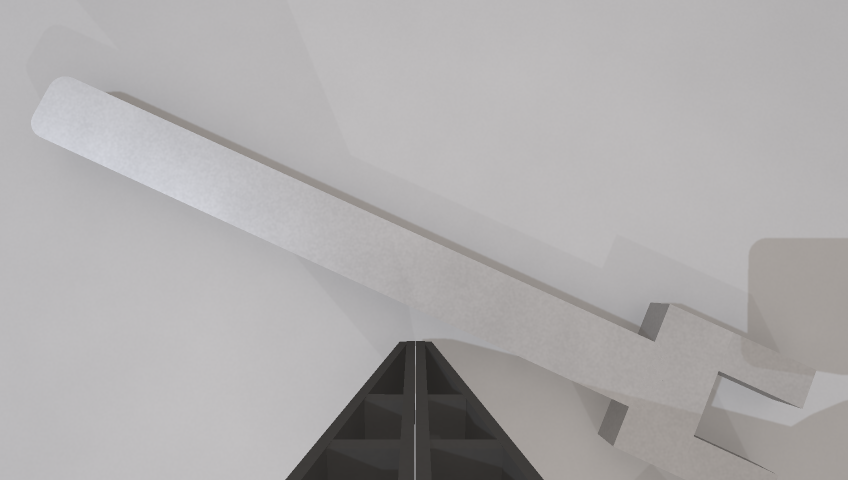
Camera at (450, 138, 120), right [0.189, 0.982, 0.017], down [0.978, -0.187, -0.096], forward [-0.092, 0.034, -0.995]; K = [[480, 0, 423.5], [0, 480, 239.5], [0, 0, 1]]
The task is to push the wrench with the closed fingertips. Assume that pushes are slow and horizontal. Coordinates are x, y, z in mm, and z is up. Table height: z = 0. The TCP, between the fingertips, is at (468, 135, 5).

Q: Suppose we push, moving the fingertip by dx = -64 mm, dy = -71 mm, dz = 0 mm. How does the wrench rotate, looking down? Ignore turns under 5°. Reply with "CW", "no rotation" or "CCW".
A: no rotation
